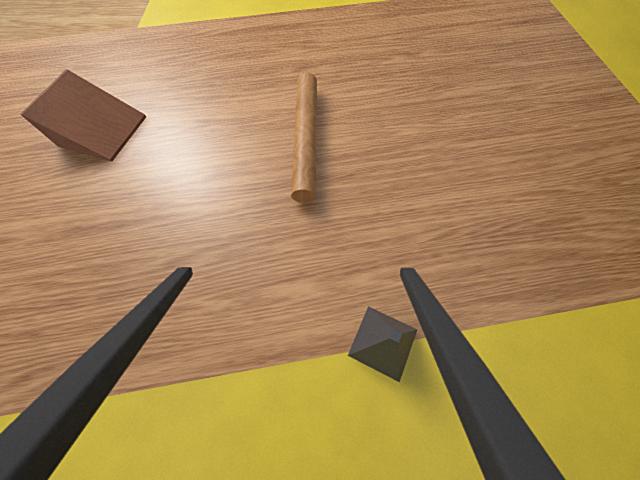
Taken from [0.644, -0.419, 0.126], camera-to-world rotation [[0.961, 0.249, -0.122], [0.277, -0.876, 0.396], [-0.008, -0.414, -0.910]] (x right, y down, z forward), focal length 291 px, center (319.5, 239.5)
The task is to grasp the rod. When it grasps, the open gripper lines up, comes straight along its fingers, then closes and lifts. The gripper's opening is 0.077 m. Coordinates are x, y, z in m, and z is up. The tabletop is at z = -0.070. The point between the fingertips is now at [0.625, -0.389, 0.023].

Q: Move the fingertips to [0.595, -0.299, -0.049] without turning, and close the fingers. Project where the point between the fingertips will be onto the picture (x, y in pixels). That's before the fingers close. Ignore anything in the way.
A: [303, 178]

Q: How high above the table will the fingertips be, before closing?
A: 0.021 m

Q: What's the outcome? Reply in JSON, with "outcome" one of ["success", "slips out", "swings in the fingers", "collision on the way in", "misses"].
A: {"outcome": "misses"}
